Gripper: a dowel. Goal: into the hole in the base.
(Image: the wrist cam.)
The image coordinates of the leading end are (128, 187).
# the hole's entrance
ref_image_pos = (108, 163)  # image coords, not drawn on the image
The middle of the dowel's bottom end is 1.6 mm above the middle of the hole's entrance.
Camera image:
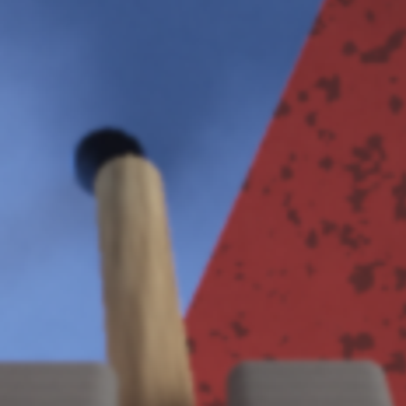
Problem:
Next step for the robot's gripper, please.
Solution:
Tilt the dowel's back end 4 degrees to the left and 4 degrees toward the viewer, pivoting on its leading end. Move the dowel 1.9 mm to the left and 1.5 mm toward the viewer. Then guide it straight in.
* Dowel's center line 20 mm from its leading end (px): (140, 295)
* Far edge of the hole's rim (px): (105, 196)
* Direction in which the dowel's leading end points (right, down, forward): [-0.06, -0.39, 0.92]
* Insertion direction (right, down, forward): [0.00, -0.32, 0.95]
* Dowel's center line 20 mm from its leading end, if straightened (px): (122, 275)
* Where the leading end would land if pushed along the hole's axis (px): (128, 181)
